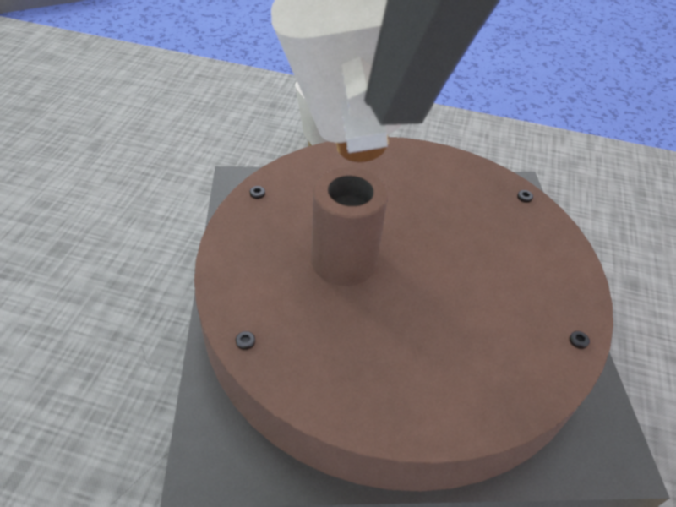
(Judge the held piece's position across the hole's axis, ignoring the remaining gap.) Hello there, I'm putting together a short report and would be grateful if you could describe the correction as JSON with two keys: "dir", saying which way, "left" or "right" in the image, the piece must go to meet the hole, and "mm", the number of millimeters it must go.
{"dir": "left", "mm": 1.7}
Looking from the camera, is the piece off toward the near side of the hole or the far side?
Near side
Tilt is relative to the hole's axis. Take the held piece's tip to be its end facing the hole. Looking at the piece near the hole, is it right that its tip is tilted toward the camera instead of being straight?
No
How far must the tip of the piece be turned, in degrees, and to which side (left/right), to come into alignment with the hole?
10 degrees, left
